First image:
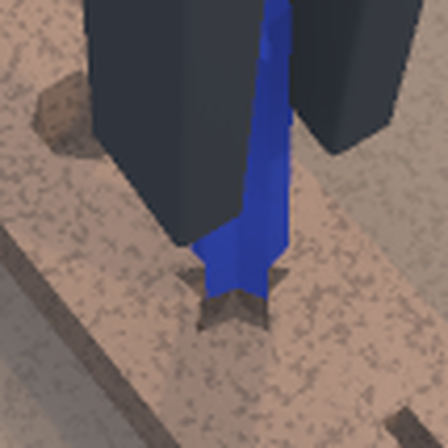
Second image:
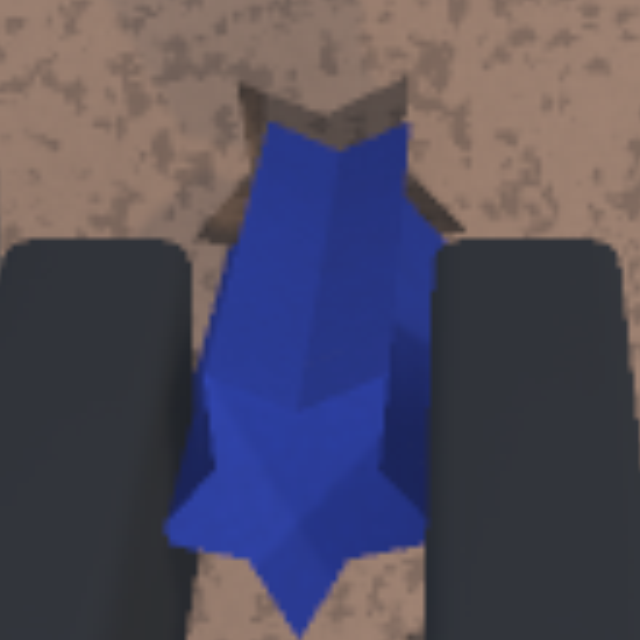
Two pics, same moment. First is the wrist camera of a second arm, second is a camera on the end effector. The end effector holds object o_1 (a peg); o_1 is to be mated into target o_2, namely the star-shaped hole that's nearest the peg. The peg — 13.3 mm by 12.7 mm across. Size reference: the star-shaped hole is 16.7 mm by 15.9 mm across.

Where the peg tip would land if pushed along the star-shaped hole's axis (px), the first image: (238, 284)
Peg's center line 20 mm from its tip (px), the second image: (325, 313)
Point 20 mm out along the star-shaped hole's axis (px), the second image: (311, 285)
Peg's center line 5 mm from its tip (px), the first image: (238, 242)
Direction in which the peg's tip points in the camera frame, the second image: [0.00, -0.22, 0.98]
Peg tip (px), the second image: (340, 214)
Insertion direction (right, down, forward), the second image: [0.00, -0.22, 0.98]

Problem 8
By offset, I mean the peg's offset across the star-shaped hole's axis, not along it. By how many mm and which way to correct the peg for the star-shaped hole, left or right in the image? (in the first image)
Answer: 1 mm left

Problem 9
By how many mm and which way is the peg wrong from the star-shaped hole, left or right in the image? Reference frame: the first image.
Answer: 1 mm right

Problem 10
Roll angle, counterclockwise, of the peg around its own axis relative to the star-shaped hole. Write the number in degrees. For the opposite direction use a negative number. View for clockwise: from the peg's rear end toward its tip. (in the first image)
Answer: -2
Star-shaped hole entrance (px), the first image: (233, 287)
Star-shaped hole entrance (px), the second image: (327, 192)
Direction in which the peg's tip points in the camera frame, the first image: [0.03, 0.34, 0.94]
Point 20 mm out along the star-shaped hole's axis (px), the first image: (230, 205)
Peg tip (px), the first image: (238, 263)
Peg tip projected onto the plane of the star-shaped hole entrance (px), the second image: (344, 191)
